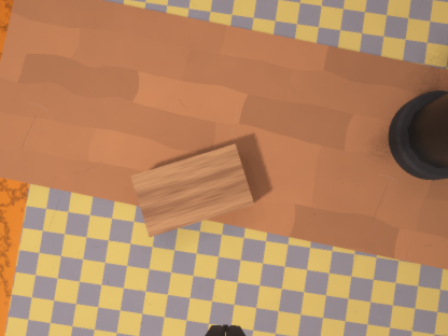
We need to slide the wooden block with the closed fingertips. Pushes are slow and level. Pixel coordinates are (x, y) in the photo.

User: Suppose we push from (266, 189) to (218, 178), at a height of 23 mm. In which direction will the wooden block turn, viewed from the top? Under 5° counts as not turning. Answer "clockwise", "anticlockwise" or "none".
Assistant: anticlockwise

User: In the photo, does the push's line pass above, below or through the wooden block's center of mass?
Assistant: Above it

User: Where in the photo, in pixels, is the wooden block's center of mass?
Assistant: (193, 191)

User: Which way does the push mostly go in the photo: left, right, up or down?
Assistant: left
